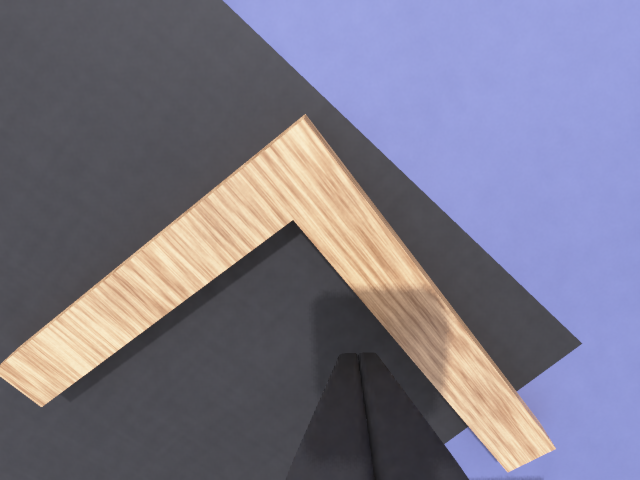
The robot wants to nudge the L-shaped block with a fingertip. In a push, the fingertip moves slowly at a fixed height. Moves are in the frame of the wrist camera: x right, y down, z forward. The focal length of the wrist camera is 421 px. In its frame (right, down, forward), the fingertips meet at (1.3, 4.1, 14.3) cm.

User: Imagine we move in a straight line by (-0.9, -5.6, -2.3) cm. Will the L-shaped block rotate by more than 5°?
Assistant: Yes.
